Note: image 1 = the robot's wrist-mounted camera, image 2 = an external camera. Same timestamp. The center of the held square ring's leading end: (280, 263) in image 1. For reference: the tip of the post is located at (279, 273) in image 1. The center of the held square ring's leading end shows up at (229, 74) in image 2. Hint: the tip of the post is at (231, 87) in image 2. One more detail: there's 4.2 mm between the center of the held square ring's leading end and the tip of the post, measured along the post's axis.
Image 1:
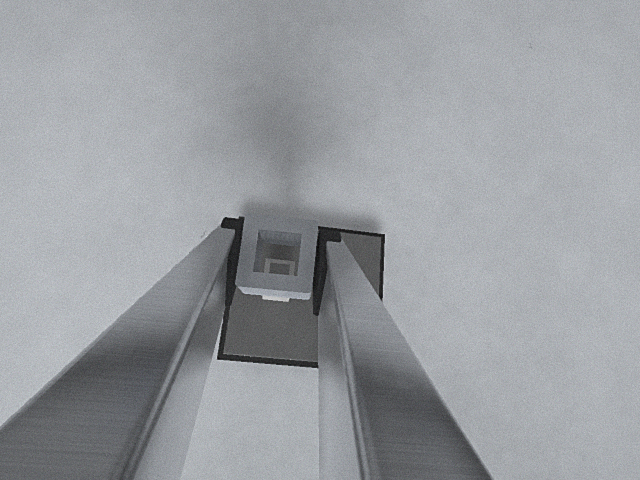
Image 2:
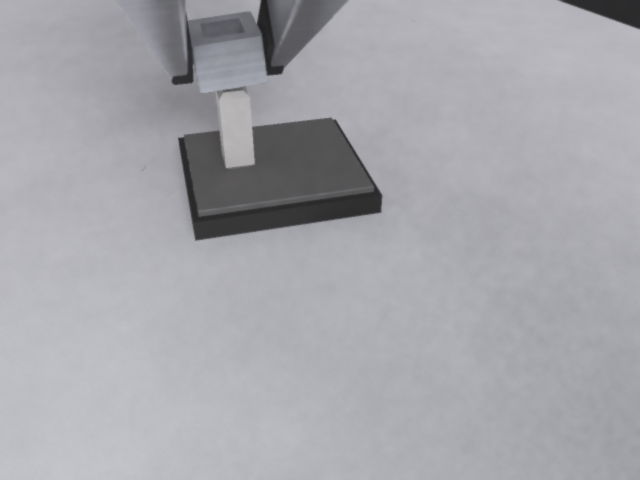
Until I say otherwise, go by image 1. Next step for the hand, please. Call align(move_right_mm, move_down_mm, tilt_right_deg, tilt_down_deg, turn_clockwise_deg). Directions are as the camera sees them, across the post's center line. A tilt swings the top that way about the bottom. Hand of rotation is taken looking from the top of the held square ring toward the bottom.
align(-0.2, 2.7, 4, -2, 0)
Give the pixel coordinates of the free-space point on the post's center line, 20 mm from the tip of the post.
(280, 260)
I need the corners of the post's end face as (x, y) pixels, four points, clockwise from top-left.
(270, 262), (289, 264), (287, 283), (267, 281)
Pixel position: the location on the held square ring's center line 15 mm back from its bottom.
(278, 254)
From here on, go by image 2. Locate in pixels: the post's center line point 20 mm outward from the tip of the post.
(227, 34)
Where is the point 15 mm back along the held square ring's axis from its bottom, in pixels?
(223, 35)
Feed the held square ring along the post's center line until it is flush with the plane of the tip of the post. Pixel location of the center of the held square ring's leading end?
(230, 84)
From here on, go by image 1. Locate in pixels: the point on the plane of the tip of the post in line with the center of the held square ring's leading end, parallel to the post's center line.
(279, 266)
